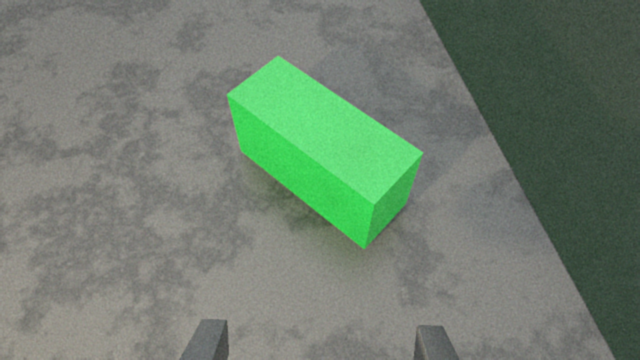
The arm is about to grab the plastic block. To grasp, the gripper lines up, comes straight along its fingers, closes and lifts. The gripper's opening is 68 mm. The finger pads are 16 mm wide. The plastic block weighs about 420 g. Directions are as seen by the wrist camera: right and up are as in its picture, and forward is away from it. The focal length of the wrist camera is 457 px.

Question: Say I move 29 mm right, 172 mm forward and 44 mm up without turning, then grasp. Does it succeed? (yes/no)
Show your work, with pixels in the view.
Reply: Open fingertips: [314, 198] and [406, 200]
Their height above the table: 17 mm
Way in: a finger hits the plastic block at [314, 192].
Answer: no

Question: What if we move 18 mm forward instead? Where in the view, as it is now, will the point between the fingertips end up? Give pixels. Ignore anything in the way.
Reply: [321, 324]

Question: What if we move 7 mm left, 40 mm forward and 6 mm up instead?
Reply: [305, 296]
